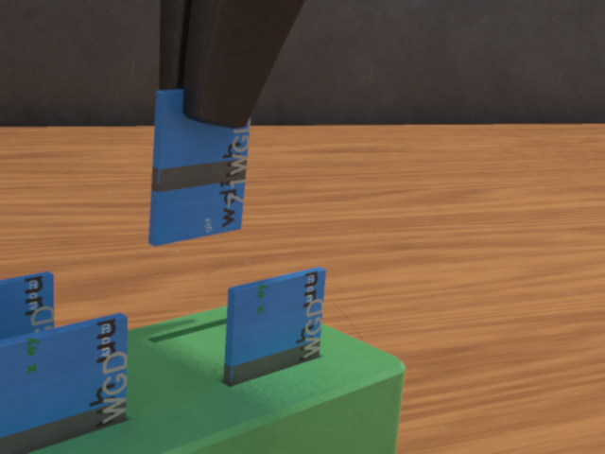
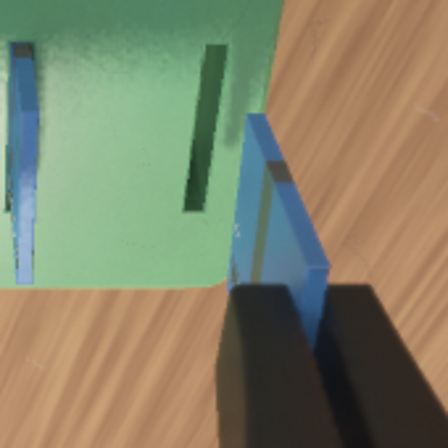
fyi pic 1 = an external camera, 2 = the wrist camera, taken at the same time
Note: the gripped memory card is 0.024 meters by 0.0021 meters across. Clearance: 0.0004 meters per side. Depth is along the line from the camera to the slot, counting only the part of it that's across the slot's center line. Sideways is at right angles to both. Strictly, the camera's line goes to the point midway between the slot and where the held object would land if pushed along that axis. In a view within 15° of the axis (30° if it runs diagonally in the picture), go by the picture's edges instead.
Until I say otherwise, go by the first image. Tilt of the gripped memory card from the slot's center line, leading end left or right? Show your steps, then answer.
Leading end at [196, 236]
20 mm back along its center line: [202, 146]
If it were straight, that would be at [200, 145]
The difference has a component of 2.8 px right
At about 4.81 px/mm, that's 2.8 / 4.81 = 0.6 mm
Its rear end leans asin(0.6 / 20) = 2° that way, so its leading end points left
Final answer: left
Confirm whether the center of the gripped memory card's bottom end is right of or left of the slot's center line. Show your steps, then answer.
Leading end at [196, 236], slot at [197, 327]
Gap along the axis ≈ 21.0 mm
Pushed straight in, it lands at [192, 327]
Its miss has a component of 4.7 px left
Scale that way ≈ 4.53 px/mm
Offset = 4.7 / 4.53 = 1.0 mm
Final answer: left
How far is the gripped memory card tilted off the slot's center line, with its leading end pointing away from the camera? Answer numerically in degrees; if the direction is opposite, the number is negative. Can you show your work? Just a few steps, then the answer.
Leading end at [196, 236]
20 mm back along its center line: [202, 146]
If it were straight, that would be at [200, 145]
The difference has a component of 0.7 px toward the camera
At about 0.9 px/mm, that's 0.7 / 0.9 = 0.8 mm
Its rear end leans asin(0.8 / 20) = 2° that way, so its leading end points away from the camera
Final answer: 2
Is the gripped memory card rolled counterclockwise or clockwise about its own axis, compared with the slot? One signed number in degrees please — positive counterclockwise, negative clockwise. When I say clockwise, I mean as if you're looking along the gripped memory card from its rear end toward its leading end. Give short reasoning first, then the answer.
Across its leading end, its midline runs from [151, 245] to [238, 228]
Matched to the slot, that would run from [149, 244] to [239, 228]
So it's rolled about 3° counterclockwise
Final answer: 3
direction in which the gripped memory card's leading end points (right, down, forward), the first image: [-0.10, 0.95, 0.30]
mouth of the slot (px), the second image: [205, 132]
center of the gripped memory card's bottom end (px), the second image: [244, 204]
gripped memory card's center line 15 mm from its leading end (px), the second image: [267, 273]
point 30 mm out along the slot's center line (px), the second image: [254, 250]
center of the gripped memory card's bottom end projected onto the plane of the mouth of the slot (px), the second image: [210, 127]
